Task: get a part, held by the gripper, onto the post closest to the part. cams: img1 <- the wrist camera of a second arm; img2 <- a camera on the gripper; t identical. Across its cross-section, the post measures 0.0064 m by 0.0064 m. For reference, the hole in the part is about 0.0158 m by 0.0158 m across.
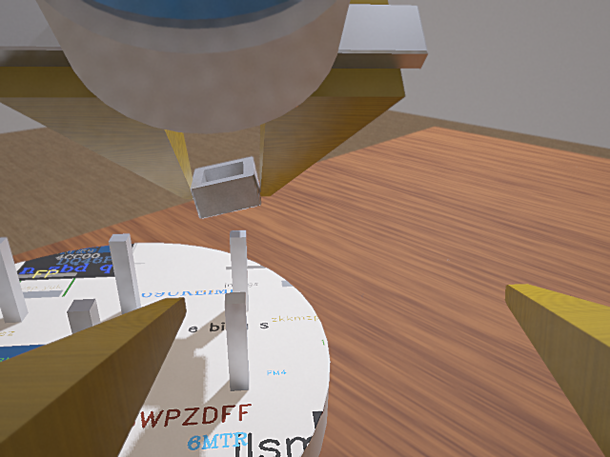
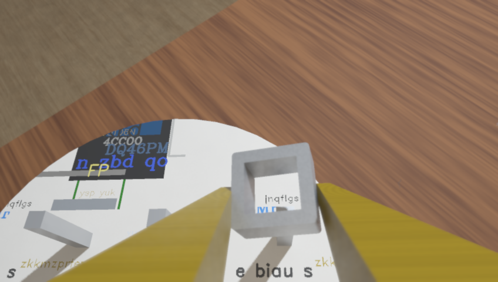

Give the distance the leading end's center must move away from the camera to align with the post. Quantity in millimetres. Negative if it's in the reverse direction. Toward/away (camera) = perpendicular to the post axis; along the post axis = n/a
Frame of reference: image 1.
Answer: -1.5
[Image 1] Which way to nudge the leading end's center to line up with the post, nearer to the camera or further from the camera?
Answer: Nearer
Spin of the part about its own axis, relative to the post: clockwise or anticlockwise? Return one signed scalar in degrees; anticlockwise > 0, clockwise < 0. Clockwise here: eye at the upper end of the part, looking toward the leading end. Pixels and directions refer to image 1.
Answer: 0.9
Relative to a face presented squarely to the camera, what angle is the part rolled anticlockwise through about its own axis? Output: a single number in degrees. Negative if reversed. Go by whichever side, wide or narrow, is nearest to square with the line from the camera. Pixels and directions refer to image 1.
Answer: -6.5
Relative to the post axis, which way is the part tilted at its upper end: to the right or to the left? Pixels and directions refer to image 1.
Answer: Left
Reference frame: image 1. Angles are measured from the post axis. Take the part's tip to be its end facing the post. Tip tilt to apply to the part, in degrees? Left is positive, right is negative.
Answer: +11.7°
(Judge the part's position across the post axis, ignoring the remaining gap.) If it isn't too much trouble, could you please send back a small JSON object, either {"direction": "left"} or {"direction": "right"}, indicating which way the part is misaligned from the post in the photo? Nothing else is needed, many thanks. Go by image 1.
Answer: {"direction": "left"}
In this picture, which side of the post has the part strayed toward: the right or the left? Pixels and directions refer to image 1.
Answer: It has strayed toward the left.
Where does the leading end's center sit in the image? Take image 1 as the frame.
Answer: [231, 200]
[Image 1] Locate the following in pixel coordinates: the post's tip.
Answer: [237, 233]
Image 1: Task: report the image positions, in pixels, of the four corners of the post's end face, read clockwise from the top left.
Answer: [230, 230], [246, 230], [245, 237], [229, 237]
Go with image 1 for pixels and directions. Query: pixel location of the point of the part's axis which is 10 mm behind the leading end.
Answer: [224, 177]
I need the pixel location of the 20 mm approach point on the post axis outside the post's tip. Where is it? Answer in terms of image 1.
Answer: [235, 187]
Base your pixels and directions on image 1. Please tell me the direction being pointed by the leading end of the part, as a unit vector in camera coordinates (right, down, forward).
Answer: [0.18, 0.88, 0.44]
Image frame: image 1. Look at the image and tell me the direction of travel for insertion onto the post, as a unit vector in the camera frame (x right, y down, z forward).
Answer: [-0.02, 0.90, 0.43]
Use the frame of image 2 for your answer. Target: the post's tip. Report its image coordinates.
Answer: [285, 215]
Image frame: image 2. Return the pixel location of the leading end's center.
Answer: [279, 198]
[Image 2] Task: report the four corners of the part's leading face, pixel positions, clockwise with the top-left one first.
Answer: [243, 168], [313, 159], [322, 233], [243, 239]
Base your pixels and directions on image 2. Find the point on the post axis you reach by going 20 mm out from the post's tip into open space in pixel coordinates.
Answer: [286, 195]
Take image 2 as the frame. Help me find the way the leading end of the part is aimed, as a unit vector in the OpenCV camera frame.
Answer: [0.28, 0.47, 0.84]
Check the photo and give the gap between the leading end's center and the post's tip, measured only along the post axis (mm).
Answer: 13.8 mm
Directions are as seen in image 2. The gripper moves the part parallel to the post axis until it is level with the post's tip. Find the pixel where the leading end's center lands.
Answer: [279, 211]
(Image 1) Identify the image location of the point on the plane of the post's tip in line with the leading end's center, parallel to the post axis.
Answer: [232, 232]
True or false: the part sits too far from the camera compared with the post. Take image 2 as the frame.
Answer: True
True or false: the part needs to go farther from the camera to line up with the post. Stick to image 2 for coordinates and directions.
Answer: False
